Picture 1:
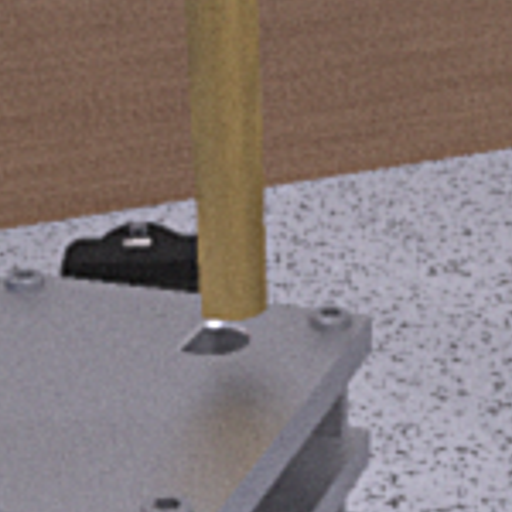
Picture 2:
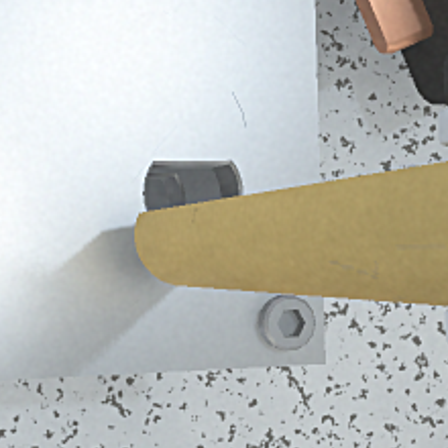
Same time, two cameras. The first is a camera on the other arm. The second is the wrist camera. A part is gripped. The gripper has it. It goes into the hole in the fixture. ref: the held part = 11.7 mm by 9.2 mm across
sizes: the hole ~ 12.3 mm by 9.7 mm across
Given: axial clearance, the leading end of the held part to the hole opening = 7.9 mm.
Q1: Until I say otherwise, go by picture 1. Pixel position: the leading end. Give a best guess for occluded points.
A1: [230, 306]

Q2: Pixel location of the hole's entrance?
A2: [211, 338]

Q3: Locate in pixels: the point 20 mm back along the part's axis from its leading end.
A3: [224, 182]

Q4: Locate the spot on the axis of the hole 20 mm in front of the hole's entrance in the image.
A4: [207, 220]

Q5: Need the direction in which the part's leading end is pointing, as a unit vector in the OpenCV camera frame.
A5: [0.05, 0.87, 0.49]

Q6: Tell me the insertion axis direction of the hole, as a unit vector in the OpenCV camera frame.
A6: [0.04, 0.87, 0.49]

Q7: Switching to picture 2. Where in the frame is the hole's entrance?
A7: [193, 193]

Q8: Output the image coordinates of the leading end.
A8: [183, 235]

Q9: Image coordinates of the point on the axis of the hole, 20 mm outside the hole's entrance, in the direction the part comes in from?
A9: [261, 182]

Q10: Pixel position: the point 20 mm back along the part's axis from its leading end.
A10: [253, 229]

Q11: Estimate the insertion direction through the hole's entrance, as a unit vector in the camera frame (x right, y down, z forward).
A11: [-0.20, 0.03, 0.98]

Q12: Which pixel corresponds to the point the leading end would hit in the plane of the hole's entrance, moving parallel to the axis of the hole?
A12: [161, 236]

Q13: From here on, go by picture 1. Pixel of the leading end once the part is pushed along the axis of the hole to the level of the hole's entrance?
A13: [231, 353]

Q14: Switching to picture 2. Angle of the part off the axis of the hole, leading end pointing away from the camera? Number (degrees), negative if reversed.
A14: 0

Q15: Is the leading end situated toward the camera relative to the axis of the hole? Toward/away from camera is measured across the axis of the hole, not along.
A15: yes

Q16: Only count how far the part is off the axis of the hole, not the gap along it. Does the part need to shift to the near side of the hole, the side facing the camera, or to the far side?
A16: far

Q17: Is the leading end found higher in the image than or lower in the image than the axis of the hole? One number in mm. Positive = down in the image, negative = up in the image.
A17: 4.8

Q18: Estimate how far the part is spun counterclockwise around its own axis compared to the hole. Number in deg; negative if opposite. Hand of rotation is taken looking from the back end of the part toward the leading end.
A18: 8
